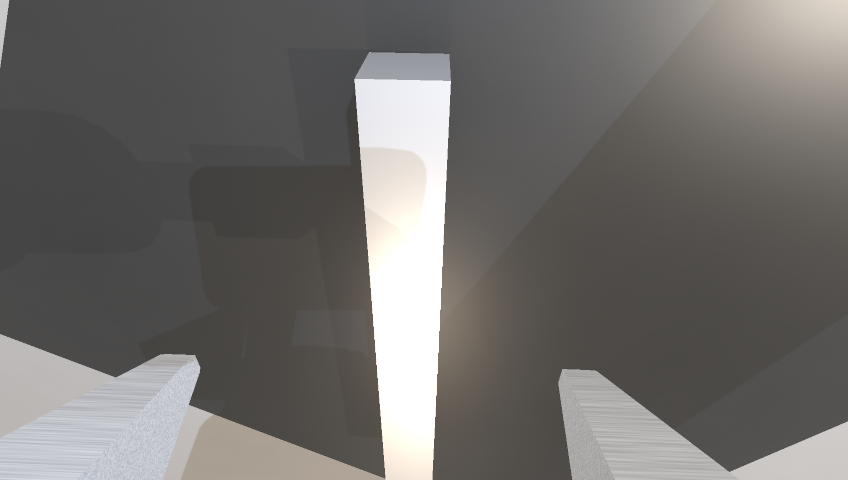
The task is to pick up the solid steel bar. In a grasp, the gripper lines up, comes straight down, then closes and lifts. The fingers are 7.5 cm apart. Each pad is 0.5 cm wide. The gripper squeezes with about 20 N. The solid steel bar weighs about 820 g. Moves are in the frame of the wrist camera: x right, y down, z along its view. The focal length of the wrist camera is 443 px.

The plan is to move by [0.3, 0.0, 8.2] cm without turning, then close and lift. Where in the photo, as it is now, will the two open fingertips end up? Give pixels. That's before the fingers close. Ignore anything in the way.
[311, 303] and [502, 310]

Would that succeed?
Yes.
